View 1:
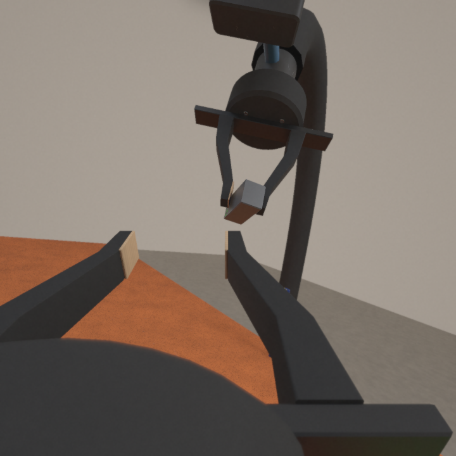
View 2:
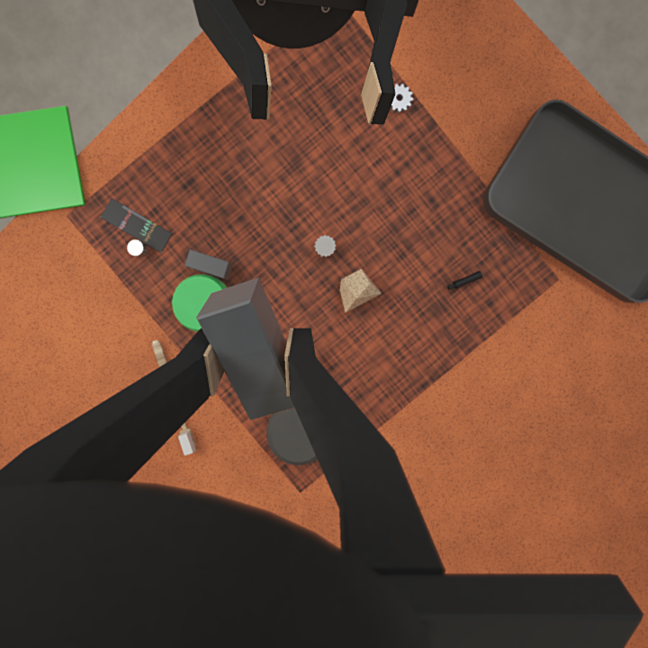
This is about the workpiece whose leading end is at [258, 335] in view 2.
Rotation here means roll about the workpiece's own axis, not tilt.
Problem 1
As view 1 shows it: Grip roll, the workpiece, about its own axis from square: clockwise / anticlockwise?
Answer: Clockwise
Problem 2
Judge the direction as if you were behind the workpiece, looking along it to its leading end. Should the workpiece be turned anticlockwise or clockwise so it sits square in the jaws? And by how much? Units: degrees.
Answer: Clockwise, 18 degrees
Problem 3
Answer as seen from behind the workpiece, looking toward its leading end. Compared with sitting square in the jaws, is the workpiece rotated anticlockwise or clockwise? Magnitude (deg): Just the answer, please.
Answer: Anticlockwise, 18 degrees
